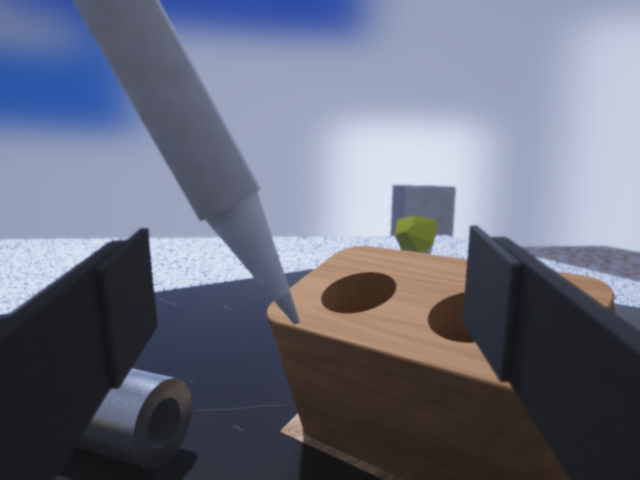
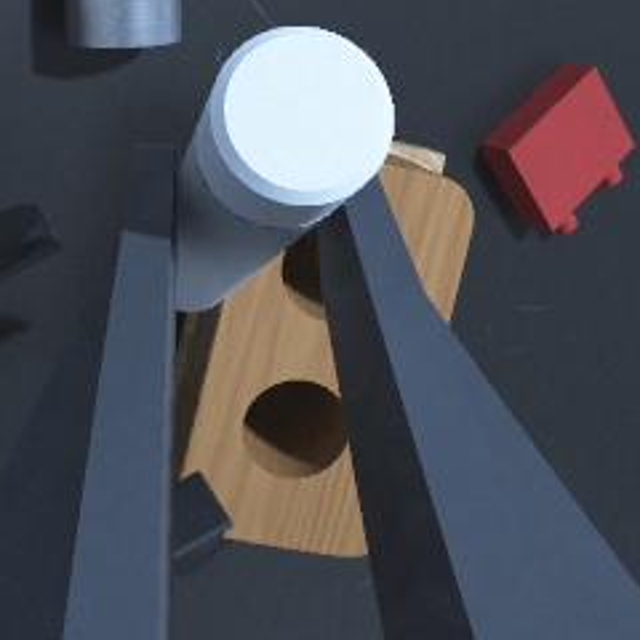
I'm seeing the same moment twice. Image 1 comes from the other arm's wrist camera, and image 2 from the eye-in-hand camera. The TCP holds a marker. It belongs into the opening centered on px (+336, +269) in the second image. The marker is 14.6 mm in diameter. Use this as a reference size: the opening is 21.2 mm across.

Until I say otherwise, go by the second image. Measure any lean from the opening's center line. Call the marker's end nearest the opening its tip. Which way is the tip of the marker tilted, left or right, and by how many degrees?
Left, 3.0 degrees

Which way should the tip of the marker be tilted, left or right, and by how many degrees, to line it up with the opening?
Right, 3.0 degrees

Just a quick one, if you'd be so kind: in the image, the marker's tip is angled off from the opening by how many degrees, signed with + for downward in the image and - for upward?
+17.8°

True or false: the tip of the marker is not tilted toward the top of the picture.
True

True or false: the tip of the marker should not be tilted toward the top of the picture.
False

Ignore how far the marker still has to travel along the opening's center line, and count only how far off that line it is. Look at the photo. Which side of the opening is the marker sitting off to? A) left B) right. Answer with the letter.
A
